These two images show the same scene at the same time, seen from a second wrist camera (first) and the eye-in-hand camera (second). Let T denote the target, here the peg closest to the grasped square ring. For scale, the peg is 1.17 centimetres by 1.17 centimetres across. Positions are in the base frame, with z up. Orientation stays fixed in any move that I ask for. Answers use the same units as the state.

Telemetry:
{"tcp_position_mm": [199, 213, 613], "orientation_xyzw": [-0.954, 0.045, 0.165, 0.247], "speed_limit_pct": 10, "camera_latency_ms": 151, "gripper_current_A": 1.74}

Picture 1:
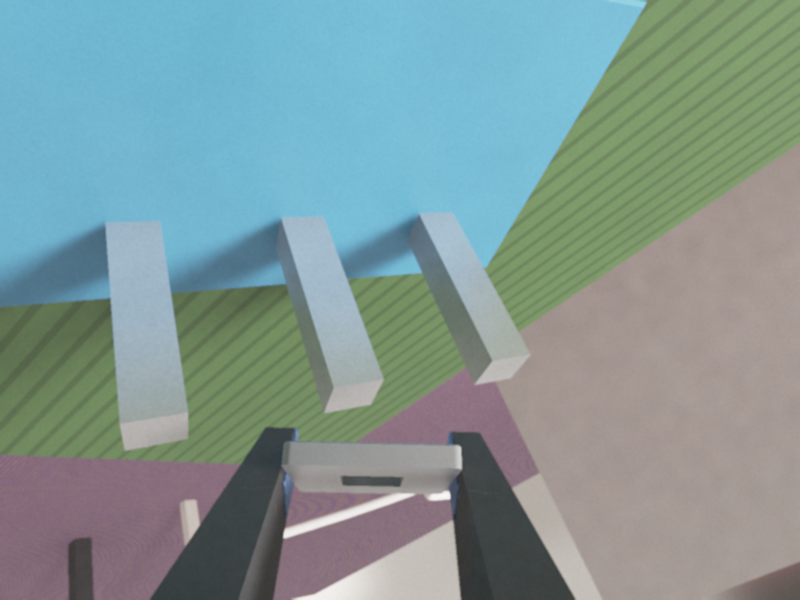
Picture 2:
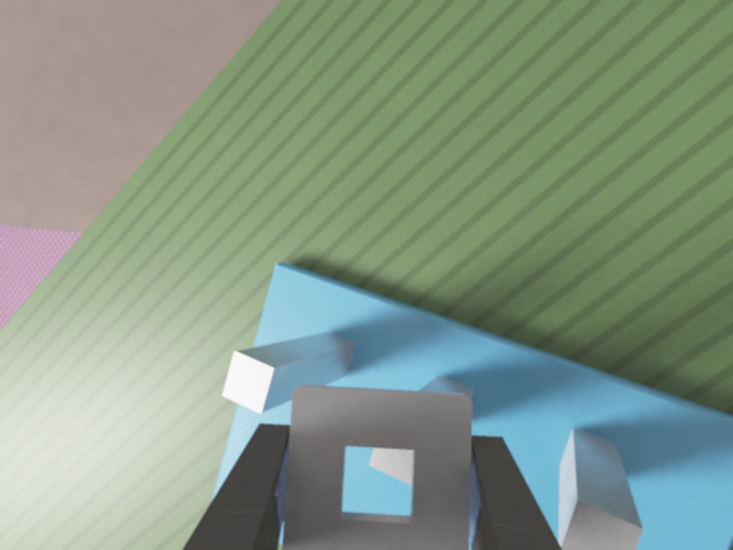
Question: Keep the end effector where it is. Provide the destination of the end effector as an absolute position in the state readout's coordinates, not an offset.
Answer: [199, 213, 613]
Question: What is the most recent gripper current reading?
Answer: 1.74 A
